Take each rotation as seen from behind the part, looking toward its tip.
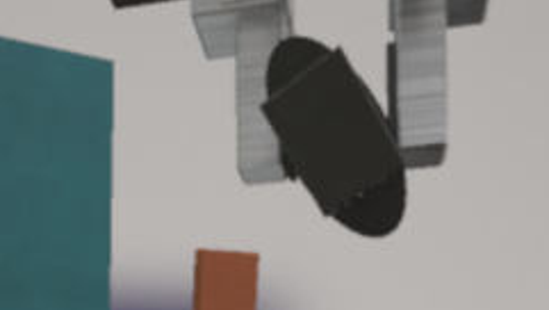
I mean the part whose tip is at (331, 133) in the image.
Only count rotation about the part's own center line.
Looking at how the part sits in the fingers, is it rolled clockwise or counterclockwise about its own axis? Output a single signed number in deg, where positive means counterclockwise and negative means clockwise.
-29
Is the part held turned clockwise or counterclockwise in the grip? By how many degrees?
clockwise, 29°
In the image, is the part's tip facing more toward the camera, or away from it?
toward
